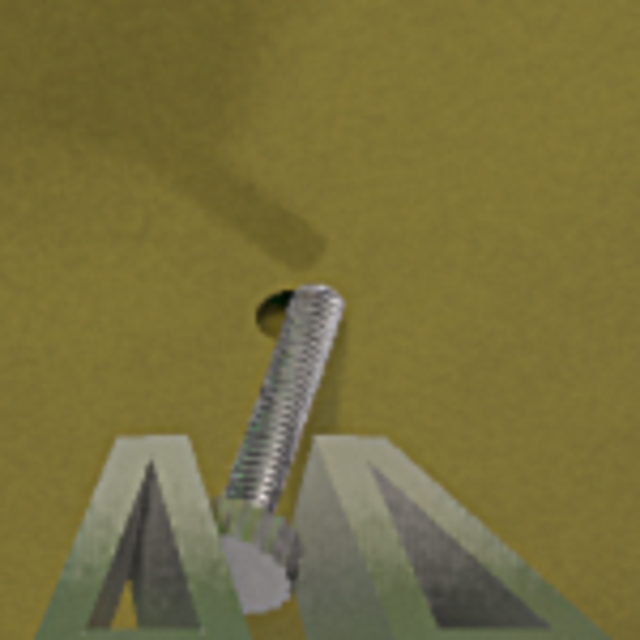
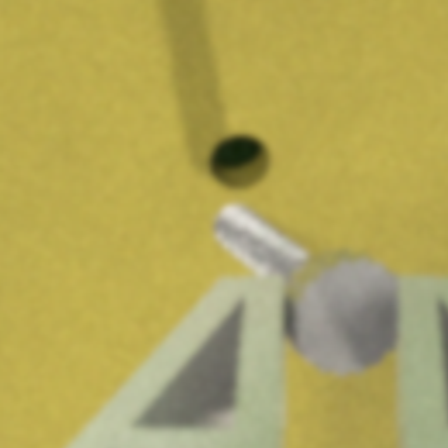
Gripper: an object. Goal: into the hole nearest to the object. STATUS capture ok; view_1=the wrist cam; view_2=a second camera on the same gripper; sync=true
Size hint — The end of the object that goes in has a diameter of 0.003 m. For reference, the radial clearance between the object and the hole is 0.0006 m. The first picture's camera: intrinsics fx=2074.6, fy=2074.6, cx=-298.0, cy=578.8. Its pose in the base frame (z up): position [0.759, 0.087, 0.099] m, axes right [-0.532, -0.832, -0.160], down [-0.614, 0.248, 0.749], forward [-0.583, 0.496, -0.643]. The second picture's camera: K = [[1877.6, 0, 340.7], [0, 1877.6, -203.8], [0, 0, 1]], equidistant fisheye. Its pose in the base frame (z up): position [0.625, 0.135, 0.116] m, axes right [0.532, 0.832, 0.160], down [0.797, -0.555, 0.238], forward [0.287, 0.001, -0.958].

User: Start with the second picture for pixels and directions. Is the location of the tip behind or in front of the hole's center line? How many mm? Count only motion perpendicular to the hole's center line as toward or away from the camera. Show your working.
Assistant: The second picture: tip at (233, 225), hole at (240, 162)
The first picture: tip at (319, 299), hole at (291, 316)
Let g be the gap along the axis, d the offset away from the second picture's camera, and s the offset to the right in the second picture
s ≈ -1.5 mm
In the second picture it looks 4.0 mm out along the axis: 0.43 g + 0.9 d + 0.01 s = 4.0
In the first picture it looks -0.8 mm out along the axis: 0.66 g - 0.75 d - 0.02 s = -0.8
Solving: g = 2.5 mm, d = 3.3 mm
=> Behind, 3.3 mm

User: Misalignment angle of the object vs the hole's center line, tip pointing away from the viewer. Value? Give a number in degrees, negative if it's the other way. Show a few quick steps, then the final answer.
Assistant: Tip at (233, 225)
20 mm back along its center line: (350, 317)
If it were straight, that would be at (271, 378)
The difference has a component of 32.6 px toward the viewer
At about 14.56 px/mm, that's 32.6 / 14.56 = 2.2 mm
Its rear end leans asin(2.2 / 20) = 6° that way, so its tip points away from the viewer
=> 6

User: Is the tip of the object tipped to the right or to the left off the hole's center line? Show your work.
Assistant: Tip at (233, 225)
20 mm back along its center line: (350, 317)
If it were straight, that would be at (271, 378)
The difference has a component of 92.4 px to the right
At about 17.32 px/mm, that's 92.4 / 17.32 = 5.3 mm
Its rear end leans asin(5.3 / 20) = 15° that way, so its tip points to the left
=> Left

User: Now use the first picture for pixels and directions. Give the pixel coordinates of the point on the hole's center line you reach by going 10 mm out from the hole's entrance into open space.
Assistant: (295, 432)

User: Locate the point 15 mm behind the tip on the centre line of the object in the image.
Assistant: (250, 499)

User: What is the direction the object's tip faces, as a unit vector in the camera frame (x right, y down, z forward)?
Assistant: [0.39, -0.79, 0.47]

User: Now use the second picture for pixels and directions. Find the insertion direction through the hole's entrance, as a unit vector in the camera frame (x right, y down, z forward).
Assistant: [-0.16, -0.24, 0.96]

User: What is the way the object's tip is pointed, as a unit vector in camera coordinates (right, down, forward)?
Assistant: [-0.39, -0.06, 0.92]

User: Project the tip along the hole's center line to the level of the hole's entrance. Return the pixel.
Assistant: (229, 209)

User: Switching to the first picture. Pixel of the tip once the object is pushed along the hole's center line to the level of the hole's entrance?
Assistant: (317, 272)

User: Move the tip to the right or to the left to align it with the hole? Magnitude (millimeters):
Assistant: Left, 1.6 mm

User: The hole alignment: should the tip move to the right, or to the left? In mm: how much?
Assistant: Left, 1.6 mm
